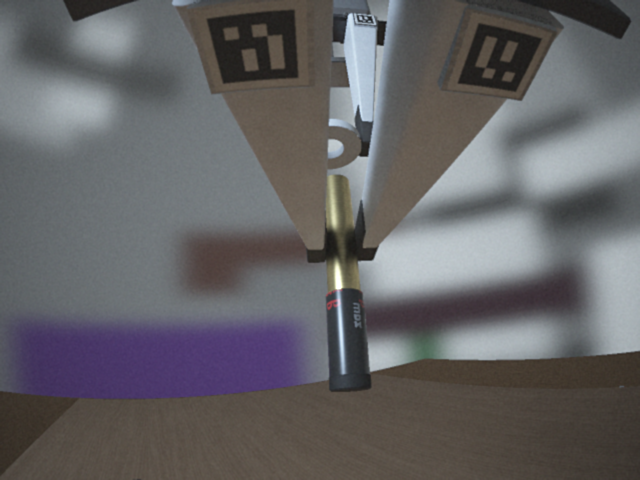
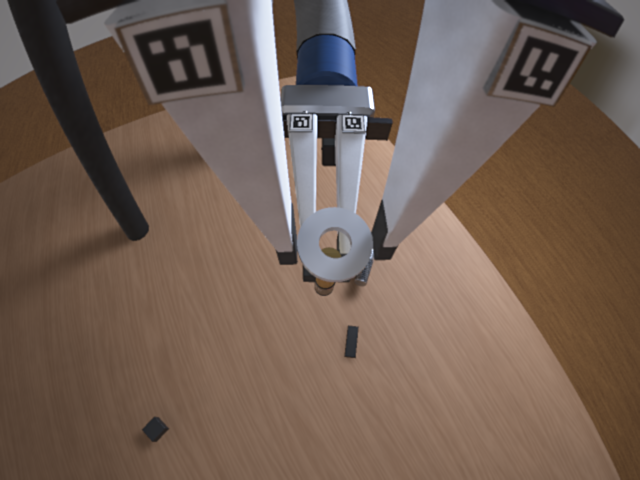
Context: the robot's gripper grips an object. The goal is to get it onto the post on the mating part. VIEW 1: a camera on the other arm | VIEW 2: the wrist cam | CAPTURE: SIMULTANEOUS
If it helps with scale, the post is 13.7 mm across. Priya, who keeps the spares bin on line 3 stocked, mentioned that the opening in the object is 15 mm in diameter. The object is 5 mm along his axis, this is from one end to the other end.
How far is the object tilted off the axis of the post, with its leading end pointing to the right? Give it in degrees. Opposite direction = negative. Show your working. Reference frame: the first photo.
Leading end at (330, 149)
10 mm back along its center line: (328, 136)
If it were straight, that would be at (329, 137)
The difference has a component of 0.3 px to the left
At about 1.77 px/mm, that's 0.3 / 1.77 = 0.2 mm
Its back end leans asin(0.2 / 10) = 1° that way, so its leading end points to the right
=> 1
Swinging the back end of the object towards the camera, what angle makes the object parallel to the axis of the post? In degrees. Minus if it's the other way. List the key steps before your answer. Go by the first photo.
Leading end at (330, 149)
10 mm back along its center line: (328, 136)
If it were straight, that would be at (329, 137)
The difference has a component of 0.3 px nearer to the camera
At about 1.3 px/mm, that's 0.3 / 1.3 = 0.2 mm
Its back end leans asin(0.2 / 10) = 1° that way, so its leading end points further from the camera
=> -1
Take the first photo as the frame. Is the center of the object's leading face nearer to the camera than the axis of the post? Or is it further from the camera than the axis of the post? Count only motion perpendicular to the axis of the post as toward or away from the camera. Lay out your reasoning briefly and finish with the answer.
The first photo: leading end at (330, 149), post at (335, 183)
The second photo: leading end at (334, 245), post at (328, 259)
Let g be the gap along the axis, d the offset away from the first photo's camera, and s the offset to the right in the first photo
s ≈ -1.5 mm
In the first photo it looks 18.9 mm out along the axis: 0.76 g - 0.64 d = 18.9
In the second photo it looks 6.7 mm out along the axis: 0.23 g - 0.97 d - 0.09 s = 6.7
Solving: g = 24.0 mm, d = -1.1 mm
=> Nearer
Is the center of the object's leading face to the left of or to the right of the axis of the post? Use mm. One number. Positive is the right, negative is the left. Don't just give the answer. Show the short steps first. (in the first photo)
Leading end at (330, 149), post at (335, 183)
Gap along the axis ≈ 23.8 mm
Pushed straight on, it lands at (332, 182)
Its miss has a component of 2.9 px to the left
Scale that way ≈ 2.0 px/mm
Offset = 2.9 / 2.0 = 1.4 mm
=> -1.4
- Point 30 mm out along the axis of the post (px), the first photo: (332, 142)
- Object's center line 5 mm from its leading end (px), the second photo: (335, 242)
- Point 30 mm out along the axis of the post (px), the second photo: (331, 244)
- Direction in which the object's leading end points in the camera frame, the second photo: [-0.04, 0.31, 0.95]
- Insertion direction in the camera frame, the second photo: [-0.02, 0.29, 0.96]
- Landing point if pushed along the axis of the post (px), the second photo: (331, 257)
